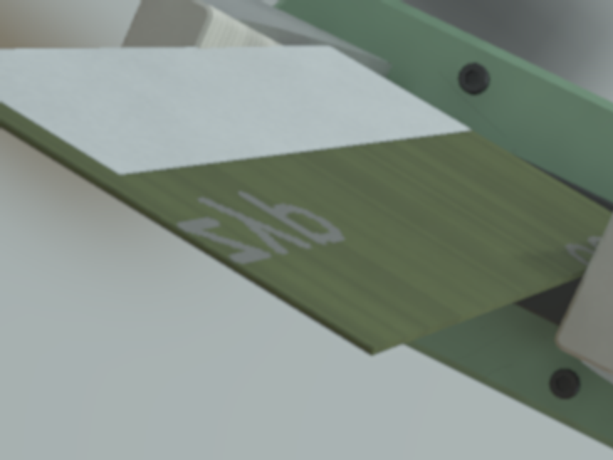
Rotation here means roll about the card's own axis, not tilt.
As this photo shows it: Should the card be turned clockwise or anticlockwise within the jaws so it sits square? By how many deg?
Anticlockwise, 4°
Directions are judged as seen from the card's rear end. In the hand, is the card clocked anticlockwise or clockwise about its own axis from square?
Anticlockwise
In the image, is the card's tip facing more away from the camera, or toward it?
Toward
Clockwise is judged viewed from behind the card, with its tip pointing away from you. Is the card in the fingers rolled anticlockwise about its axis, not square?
Yes
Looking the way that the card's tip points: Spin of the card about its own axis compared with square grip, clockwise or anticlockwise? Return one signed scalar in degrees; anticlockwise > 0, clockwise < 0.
+4
